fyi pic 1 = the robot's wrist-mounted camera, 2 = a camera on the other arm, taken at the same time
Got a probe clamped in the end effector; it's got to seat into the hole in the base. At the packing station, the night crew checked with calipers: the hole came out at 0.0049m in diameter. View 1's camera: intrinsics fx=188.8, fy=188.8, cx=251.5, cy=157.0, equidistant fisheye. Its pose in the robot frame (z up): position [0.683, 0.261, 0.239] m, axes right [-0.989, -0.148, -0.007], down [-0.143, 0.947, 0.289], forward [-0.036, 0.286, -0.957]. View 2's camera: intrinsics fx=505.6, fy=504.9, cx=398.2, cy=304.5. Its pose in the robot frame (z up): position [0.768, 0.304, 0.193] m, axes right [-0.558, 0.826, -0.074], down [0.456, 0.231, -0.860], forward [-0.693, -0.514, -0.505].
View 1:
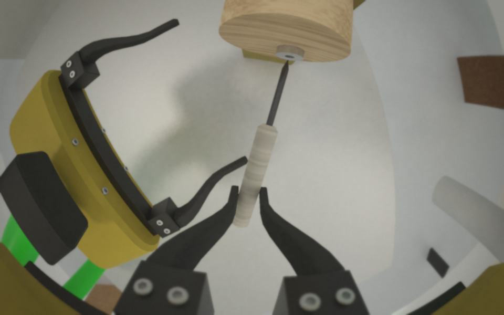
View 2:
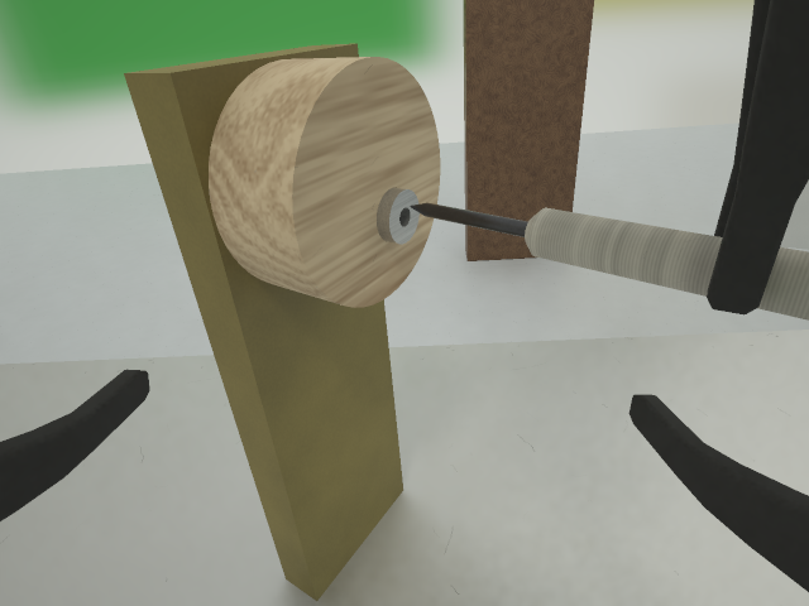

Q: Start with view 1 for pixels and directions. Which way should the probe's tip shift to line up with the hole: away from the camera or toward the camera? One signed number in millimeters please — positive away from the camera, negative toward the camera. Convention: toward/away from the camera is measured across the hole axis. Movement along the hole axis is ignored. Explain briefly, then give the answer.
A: View 1: tip at (287, 59), hole at (289, 56)
View 2: tip at (410, 206), hole at (405, 217)
Let g be the gap along the axis, d the offset away from view 1's camera, and s the offset to the right in view 1
s ≈ -0.5 mm
In view 1 it looks 1.7 mm out along the axis: 0.96 g + 0.26 d = 1.7
In view 2 it looks -2.8 mm across the axis (down is positive): 0.84 d - 0.55 s = -2.8
Solving: g = 2.8 mm, d = -3.7 mm
Answer: 3.7

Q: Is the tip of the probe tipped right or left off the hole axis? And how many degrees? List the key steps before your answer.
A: Tip at (287, 59)
50 mm back along its center line: (258, 160)
If it were straight, that would be at (270, 162)
The difference has a component of 12.0 px left
At about 2.05 px/mm, that's 12.0 / 2.05 = 5.9 mm
Its rear end leans asin(5.9 / 50) = 7° that way, so its tip points right
Answer: right, 7 degrees

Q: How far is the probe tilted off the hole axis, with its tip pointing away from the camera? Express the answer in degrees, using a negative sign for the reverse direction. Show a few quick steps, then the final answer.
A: If it were straight, the probe would be seen about 76° from end-on
It's seen about 74° from end-on
Its rear end leans 76 - 74 = 2° toward the camera, so its tip points away from the camera
Answer: 2
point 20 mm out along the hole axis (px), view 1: (283, 95)
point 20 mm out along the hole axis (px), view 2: (477, 229)
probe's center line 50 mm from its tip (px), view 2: (618, 248)
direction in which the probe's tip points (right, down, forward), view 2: [-0.75, -0.27, 0.60]
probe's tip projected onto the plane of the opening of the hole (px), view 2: (401, 205)
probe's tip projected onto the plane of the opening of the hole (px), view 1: (288, 54)

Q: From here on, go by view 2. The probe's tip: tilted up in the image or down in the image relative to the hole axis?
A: up

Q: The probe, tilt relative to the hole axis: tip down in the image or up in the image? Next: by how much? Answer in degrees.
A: up, 2 degrees
